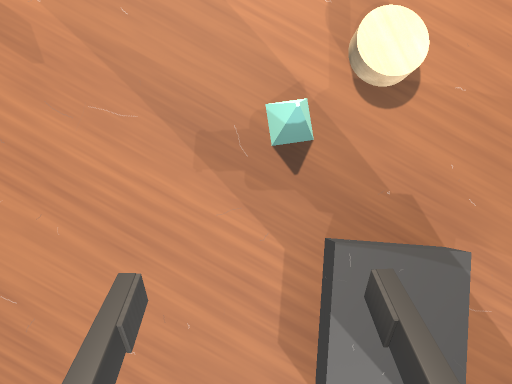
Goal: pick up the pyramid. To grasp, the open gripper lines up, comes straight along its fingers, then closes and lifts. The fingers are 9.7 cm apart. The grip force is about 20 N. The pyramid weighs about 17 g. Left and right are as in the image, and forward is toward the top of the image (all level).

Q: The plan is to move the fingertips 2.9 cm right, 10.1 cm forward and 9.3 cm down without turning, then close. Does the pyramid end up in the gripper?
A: Yes

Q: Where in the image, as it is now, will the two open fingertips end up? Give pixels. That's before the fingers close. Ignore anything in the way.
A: [227, 118] and [356, 117]

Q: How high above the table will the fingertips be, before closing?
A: 1.8 cm
